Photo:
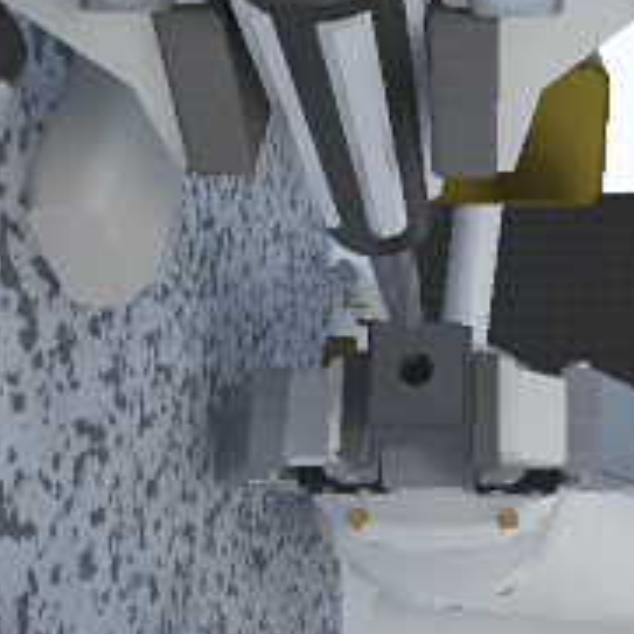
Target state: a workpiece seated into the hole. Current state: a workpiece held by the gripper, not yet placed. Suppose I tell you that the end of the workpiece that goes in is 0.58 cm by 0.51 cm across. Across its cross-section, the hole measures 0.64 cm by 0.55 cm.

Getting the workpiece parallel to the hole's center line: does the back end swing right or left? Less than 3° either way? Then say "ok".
ok
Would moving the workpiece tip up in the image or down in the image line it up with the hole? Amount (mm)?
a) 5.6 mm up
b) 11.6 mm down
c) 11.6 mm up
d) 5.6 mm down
d
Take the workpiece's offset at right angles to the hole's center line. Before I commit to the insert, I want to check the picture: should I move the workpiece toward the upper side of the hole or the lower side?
Move it toward the lower side in the picture.
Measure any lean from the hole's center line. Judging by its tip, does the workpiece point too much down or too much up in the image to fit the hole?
down
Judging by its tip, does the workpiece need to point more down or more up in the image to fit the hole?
up
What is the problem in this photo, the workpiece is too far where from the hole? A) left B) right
A
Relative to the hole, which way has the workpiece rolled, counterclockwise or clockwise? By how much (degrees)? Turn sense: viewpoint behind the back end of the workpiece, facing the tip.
counterclockwise, 10.8°
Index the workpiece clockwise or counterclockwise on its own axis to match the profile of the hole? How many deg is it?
clockwise, 10.8°
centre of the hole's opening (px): (415, 367)
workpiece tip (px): (405, 314)
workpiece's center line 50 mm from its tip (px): (371, 167)
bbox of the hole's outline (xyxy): [398, 350, 432, 385]
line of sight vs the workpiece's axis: 18.7°
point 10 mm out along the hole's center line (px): (411, 353)
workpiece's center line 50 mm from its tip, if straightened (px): (373, 182)
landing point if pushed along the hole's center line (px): (410, 335)
